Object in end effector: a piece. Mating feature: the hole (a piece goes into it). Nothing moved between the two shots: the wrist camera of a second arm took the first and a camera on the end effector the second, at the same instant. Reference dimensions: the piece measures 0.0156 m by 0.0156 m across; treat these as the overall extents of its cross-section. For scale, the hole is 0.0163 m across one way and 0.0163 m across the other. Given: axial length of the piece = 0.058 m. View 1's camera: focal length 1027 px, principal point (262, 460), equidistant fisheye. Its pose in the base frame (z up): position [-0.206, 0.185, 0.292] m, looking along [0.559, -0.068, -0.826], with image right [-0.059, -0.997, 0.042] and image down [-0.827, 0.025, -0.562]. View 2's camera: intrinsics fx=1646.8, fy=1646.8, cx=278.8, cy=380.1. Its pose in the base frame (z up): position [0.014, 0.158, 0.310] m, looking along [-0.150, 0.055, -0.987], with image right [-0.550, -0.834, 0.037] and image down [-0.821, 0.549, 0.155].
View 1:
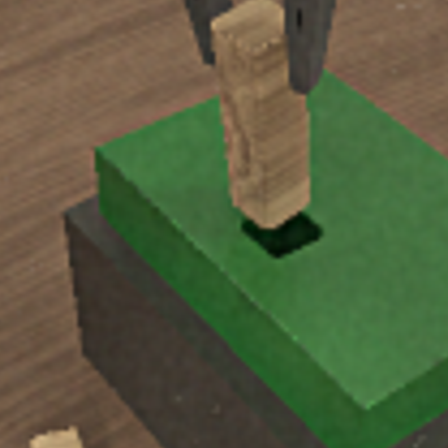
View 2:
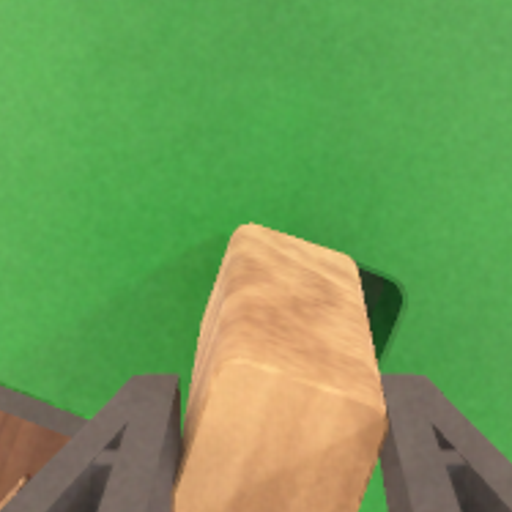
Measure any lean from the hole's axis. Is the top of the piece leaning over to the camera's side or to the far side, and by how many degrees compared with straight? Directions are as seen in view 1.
To the camera's side, 6 degrees.
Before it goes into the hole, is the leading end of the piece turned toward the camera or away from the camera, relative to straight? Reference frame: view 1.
away
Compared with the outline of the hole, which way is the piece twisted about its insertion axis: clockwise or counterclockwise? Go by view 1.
It's twisted counterclockwise.
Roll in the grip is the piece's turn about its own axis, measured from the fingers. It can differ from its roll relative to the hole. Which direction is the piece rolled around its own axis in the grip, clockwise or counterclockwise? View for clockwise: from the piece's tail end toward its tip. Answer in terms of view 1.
clockwise
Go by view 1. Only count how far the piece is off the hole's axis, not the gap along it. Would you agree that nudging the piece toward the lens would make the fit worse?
No
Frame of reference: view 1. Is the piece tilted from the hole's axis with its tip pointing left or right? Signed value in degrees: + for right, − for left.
5
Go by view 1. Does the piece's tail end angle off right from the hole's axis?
no
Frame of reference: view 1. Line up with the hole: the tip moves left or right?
right
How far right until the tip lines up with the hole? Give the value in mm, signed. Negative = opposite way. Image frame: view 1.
3.1
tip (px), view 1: (270, 201)
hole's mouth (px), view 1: (281, 228)
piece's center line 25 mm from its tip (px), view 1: (265, 130)
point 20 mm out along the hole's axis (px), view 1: (285, 168)
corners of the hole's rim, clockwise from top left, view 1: (236, 222), (286, 198), (326, 233), (276, 259)
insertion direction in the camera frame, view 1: [-0.04, 0.56, 0.83]
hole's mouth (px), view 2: (322, 326)
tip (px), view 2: (279, 300)
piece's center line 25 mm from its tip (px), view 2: (279, 357)
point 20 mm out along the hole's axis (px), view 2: (333, 348)
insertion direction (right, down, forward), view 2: [-0.04, -0.16, 0.99]
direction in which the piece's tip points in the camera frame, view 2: [0.00, -0.29, 0.96]
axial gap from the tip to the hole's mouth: 4.0 mm
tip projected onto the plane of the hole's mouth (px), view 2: (277, 296)
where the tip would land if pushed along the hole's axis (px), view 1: (270, 212)
